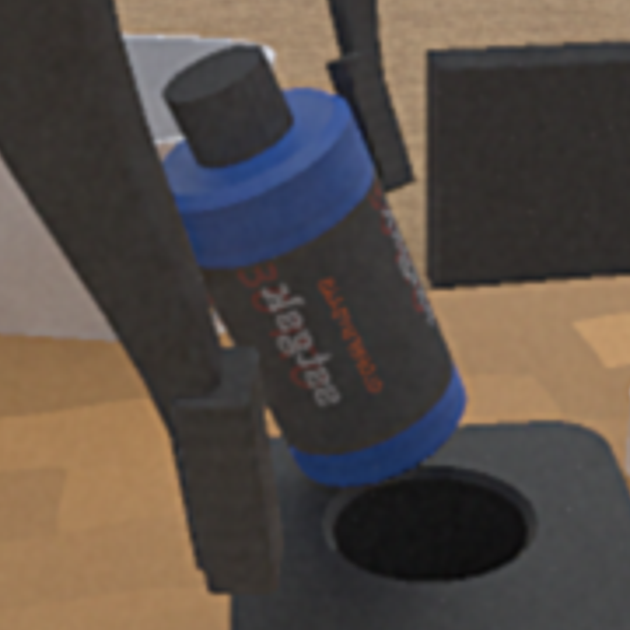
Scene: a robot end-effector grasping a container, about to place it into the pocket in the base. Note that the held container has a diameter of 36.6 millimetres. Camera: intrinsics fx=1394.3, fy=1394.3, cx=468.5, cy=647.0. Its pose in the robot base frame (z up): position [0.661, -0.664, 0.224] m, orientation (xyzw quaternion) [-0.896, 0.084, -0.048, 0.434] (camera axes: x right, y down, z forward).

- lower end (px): (383, 430)
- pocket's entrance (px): (430, 520)
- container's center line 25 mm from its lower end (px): (334, 328)
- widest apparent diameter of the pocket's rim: 196 px
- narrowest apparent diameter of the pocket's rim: 107 px
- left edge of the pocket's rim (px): (332, 521)
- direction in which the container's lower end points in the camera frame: [0.33, 0.66, 0.67]
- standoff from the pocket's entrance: 8.4 mm
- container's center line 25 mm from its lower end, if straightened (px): (380, 313)
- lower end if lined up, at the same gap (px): (430, 483)
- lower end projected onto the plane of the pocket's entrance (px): (384, 467)

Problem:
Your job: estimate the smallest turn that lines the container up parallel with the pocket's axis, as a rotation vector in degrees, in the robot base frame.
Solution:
[-3, 21, 0]

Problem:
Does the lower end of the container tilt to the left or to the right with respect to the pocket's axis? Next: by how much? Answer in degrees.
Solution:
right, 20°

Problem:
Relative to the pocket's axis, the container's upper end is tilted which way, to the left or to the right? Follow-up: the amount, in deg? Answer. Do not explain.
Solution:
left, 20°

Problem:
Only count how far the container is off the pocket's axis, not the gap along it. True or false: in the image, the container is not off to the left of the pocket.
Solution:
False

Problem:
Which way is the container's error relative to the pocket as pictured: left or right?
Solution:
Left

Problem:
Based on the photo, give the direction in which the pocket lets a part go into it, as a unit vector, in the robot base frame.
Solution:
[0.00, 0.00, -1.00]

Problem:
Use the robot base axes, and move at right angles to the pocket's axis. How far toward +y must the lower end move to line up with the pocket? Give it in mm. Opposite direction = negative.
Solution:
-21.1

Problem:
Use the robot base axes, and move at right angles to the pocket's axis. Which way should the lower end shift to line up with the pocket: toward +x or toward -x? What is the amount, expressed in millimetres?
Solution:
+x, 5.8 mm

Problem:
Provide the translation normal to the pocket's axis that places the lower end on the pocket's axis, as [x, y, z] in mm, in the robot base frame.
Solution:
[5.8, -21.1, 0.0]

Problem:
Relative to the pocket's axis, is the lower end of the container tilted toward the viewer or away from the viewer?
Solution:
away

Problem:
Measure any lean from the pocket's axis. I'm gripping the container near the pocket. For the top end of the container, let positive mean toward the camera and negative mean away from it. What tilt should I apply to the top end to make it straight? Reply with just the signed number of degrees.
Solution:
-6

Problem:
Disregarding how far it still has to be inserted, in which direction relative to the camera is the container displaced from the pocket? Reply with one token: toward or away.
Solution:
away

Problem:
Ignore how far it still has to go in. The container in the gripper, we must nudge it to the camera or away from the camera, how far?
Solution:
To the camera, 20.0 mm.
